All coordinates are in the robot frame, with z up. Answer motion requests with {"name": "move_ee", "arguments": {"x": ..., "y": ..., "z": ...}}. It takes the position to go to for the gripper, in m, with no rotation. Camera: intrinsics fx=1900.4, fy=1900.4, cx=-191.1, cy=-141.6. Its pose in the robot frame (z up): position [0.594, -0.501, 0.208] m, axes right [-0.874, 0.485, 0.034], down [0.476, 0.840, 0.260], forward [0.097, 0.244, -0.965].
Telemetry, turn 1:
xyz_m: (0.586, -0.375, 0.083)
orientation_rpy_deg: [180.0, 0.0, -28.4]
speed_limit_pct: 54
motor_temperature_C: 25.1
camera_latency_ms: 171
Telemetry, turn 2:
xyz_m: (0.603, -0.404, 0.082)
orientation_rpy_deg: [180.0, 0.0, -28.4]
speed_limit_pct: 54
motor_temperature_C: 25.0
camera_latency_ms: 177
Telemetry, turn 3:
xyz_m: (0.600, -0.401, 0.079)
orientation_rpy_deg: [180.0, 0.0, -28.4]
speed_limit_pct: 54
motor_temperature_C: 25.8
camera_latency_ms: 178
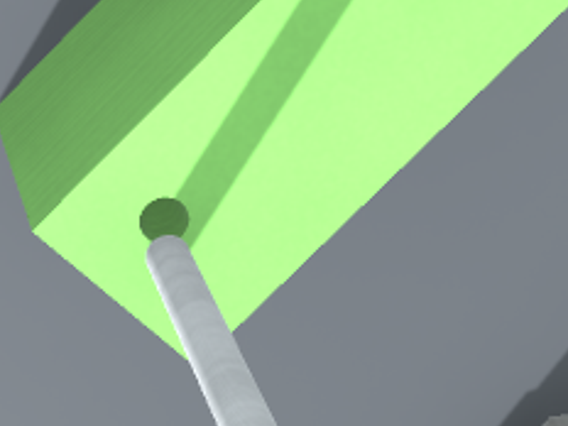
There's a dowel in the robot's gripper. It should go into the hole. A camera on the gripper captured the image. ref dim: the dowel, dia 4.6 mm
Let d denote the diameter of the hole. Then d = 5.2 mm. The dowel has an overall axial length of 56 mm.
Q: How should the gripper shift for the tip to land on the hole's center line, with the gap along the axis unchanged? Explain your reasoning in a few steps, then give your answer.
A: Now at (0.600, -0.401, 0.079)
Move by (-0.001, -0.003, 0.000)
x: 0.600 - 0.001 = 0.599
y: -0.401 - 0.003 = -0.404
z: 0.079 + 0.000 = 0.079
Answer: {"name": "move_ee", "arguments": {"x": 0.599, "y": -0.404, "z": 0.079}}
